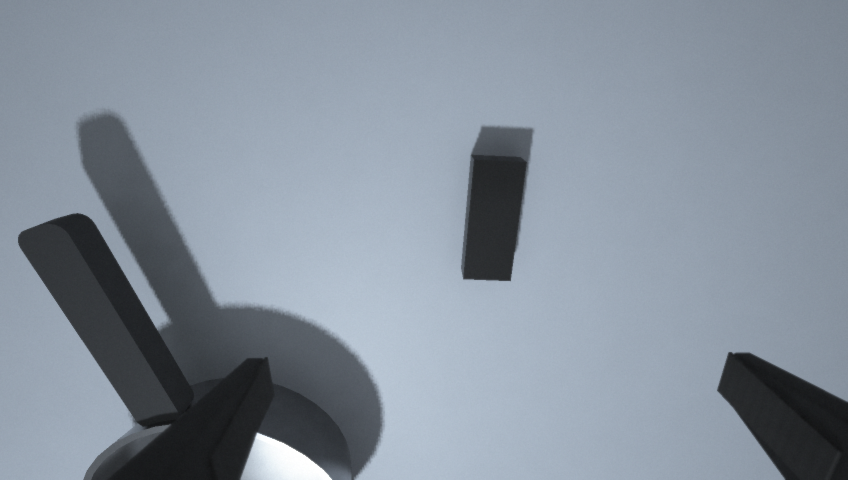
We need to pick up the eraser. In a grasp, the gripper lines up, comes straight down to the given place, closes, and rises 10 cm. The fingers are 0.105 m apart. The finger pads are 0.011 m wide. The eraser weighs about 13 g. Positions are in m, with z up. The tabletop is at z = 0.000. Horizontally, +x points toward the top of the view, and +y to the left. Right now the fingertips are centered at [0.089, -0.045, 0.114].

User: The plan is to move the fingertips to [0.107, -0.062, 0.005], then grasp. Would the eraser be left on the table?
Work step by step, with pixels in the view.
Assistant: Open fingertips: [382, 187] and [611, 184]
Their height above the table: 0.005 m
Way in: clear.
The fingers overlap it by 0.007 m from their tips.
Width at the pads: 0.023 m
Once gripped, the pads press on it head-on.
Weight: about 13 g
Center of mass: [491, 219], 0.016 m horizontally from the middle of where it's gripped
The pads can hold that.
Answer: No
